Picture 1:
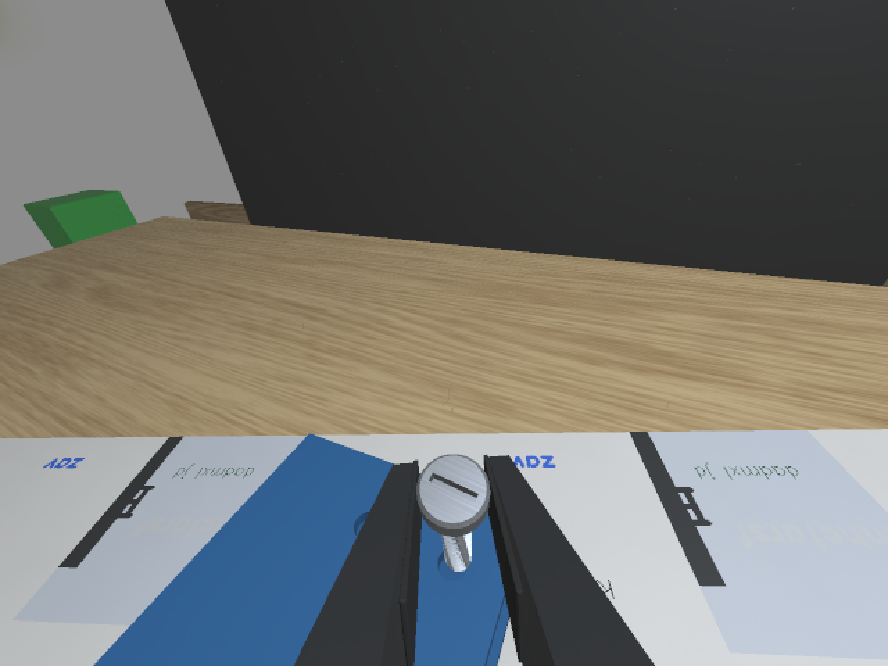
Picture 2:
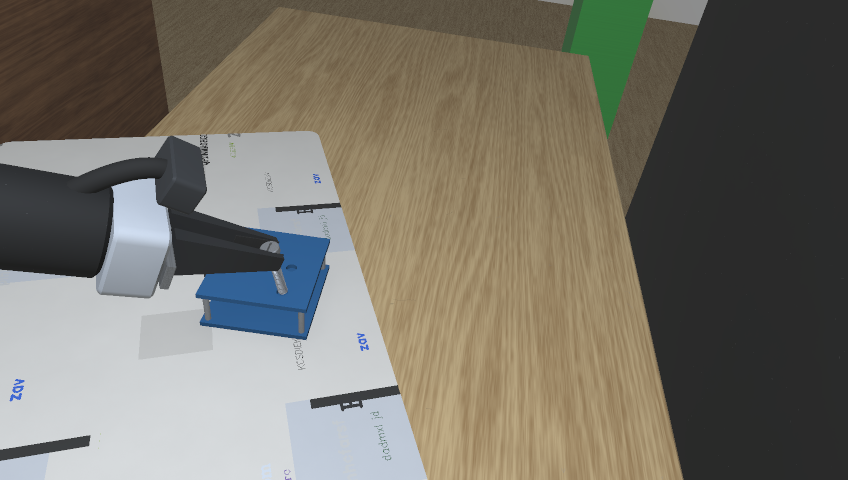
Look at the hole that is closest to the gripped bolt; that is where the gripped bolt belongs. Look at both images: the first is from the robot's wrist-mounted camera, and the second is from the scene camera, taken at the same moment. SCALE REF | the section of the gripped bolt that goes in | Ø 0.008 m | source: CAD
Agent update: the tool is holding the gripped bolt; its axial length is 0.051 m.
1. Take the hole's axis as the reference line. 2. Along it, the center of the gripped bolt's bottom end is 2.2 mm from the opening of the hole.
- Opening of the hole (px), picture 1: (452, 563)
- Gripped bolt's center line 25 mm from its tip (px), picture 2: (276, 270)
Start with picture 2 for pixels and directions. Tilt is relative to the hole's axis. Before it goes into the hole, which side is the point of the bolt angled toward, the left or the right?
It's angled toward the right.
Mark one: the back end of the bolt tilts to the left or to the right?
left
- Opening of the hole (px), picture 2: (282, 291)
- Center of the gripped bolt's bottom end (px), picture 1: (458, 557)
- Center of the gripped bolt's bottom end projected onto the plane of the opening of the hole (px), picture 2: (283, 293)
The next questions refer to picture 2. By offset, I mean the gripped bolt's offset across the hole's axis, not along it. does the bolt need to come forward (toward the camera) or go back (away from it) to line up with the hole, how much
back, 2 mm
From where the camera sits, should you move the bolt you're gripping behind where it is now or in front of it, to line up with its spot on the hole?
Behind
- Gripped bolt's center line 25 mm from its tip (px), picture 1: (456, 530)
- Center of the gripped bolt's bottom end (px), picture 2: (283, 291)
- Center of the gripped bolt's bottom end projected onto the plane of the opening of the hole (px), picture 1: (458, 561)
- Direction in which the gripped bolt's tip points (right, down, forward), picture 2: [0.05, 0.72, 0.69]
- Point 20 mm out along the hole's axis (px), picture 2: (281, 274)
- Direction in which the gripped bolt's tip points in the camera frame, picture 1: [0.05, 0.71, 0.70]
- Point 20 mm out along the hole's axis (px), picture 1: (447, 528)
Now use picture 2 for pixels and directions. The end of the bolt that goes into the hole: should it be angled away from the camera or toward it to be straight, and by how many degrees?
Toward the camera, 3.7°
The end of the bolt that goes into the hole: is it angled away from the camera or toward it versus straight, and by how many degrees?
Away from the camera, 3.7°
